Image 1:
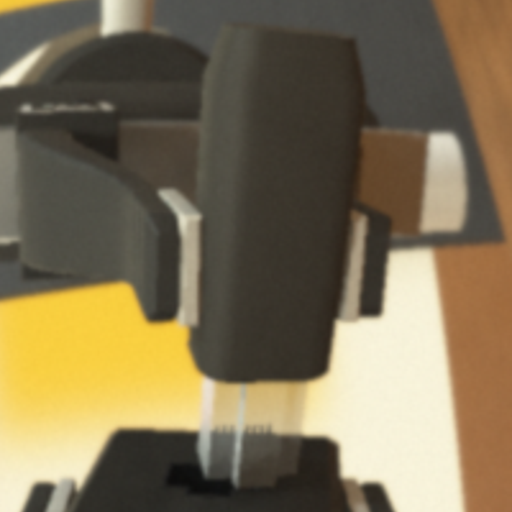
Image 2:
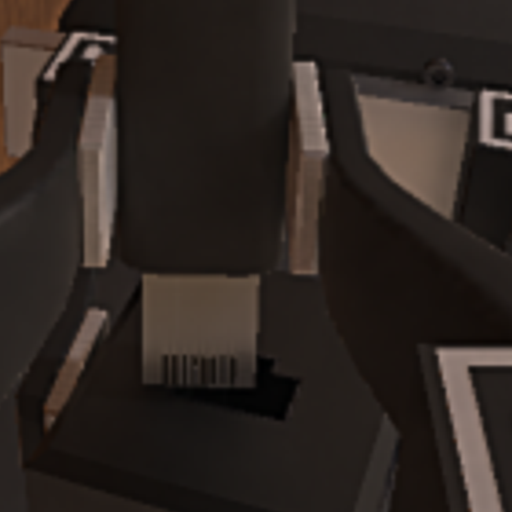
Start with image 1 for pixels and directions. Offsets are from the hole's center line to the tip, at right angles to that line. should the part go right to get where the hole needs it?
no

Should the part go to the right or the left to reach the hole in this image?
The left

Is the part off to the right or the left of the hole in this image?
The right

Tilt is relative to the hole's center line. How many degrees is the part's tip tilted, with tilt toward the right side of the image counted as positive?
-4°

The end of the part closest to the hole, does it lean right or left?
It leans left.

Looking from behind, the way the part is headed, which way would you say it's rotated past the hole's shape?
Counterclockwise.

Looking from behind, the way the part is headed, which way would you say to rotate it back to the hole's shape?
Clockwise.

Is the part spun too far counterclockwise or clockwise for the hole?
Counterclockwise

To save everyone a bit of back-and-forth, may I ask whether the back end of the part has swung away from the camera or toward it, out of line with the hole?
Toward
